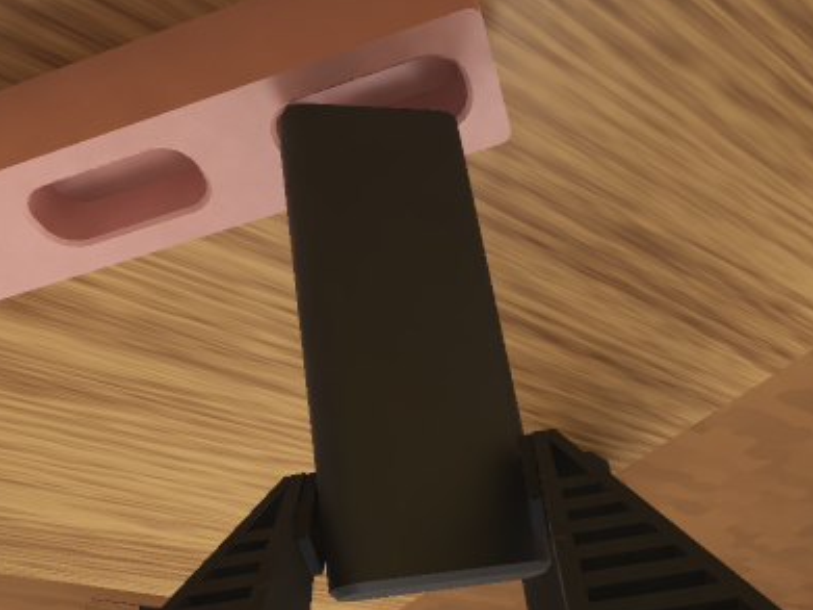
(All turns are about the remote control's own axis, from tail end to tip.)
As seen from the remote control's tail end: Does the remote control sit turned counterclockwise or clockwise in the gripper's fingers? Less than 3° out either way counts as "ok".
clockwise

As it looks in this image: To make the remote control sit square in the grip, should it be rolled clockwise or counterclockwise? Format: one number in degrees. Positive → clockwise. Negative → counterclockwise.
-24

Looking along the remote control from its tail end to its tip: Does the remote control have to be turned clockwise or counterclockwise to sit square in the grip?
counterclockwise

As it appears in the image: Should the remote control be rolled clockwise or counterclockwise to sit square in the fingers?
counterclockwise
